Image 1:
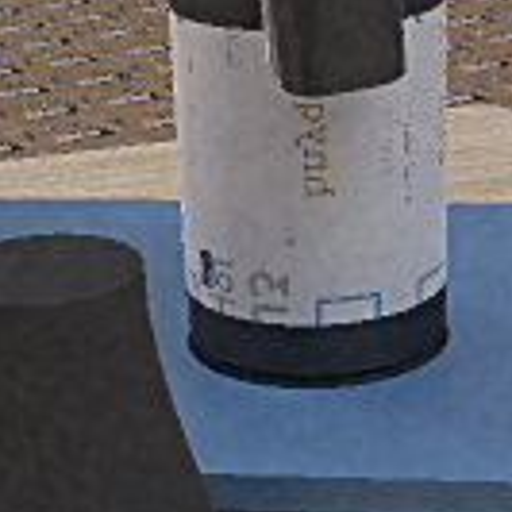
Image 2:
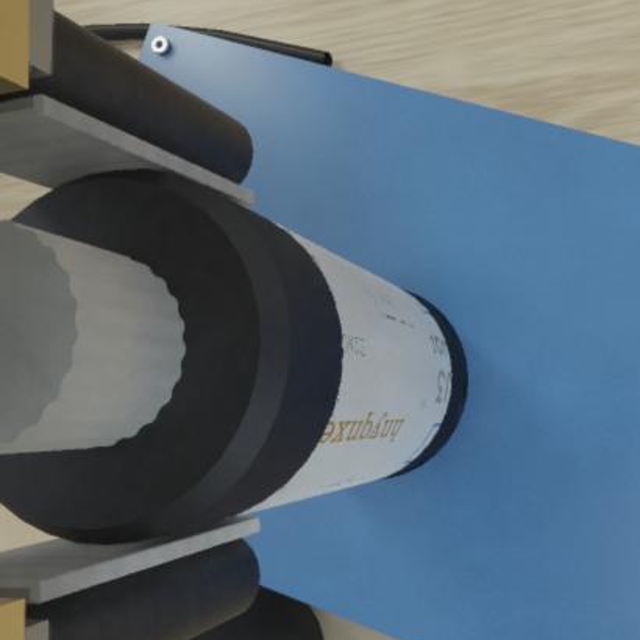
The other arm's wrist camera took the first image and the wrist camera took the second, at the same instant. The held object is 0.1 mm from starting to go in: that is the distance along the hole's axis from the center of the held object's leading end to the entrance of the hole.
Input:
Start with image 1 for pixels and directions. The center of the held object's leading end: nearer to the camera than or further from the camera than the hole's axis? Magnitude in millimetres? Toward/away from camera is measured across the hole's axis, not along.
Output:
0.1 mm nearer
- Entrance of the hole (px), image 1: [318, 333]
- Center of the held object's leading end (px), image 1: [318, 333]
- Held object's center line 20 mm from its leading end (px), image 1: [314, 215]
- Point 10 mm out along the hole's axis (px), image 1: [316, 275]
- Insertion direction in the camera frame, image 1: [0.03, 0.90, 0.42]
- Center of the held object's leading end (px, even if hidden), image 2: [373, 382]
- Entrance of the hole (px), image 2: [373, 381]
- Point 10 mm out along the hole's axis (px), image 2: [352, 379]
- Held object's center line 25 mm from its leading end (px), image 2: [311, 374]
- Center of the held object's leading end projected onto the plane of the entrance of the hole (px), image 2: [373, 382]
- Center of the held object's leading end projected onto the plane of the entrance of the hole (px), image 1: [318, 334]
